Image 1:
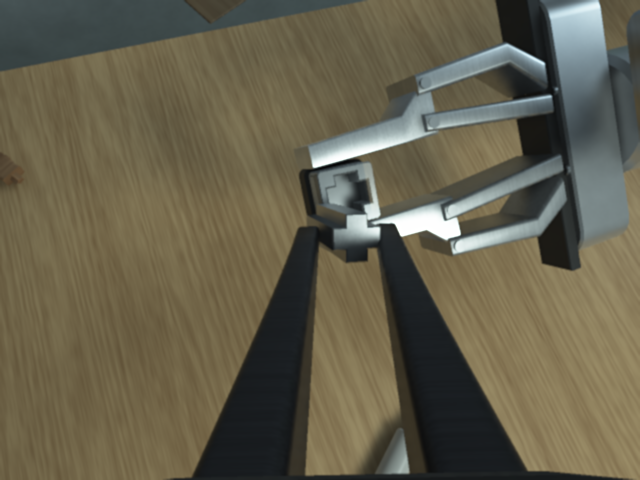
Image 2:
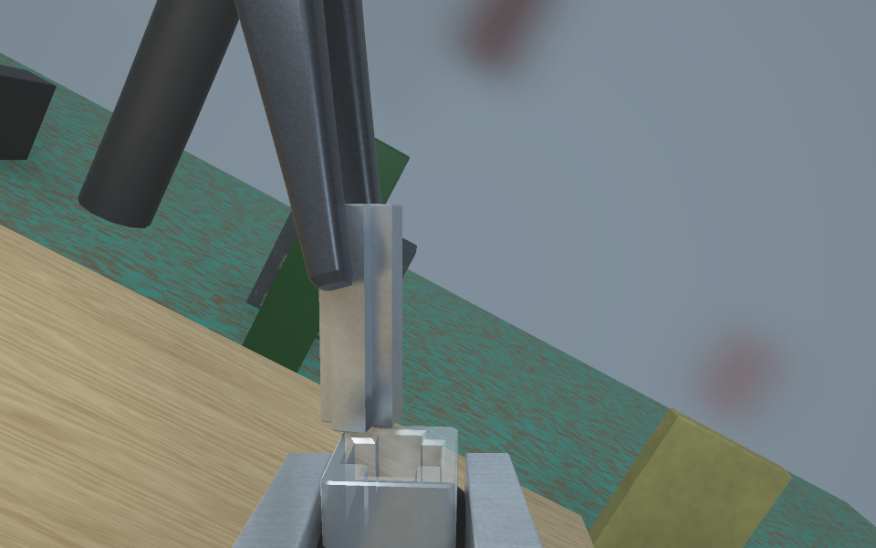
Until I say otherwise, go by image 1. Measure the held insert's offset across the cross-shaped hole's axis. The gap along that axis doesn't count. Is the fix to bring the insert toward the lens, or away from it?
Away from the lens, 7.0 mm.
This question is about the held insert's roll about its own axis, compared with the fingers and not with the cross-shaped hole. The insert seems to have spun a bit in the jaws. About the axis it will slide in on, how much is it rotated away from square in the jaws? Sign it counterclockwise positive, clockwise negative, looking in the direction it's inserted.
-2°
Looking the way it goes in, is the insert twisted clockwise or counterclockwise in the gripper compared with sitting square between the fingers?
It's twisted clockwise in the gripper.
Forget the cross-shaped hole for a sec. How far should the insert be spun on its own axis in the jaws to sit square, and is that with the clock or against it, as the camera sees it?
2 degrees against the clock
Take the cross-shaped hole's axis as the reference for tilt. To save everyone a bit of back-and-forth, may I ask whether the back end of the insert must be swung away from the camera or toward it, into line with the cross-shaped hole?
Away
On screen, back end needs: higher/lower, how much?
Higher, 2°
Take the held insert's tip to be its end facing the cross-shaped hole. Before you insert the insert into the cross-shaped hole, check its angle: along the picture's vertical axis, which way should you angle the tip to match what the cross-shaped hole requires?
Down
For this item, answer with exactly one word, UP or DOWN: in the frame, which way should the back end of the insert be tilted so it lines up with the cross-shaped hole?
UP
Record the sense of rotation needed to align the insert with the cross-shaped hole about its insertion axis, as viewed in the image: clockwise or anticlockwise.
anticlockwise
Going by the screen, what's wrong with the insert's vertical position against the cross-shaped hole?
It's low
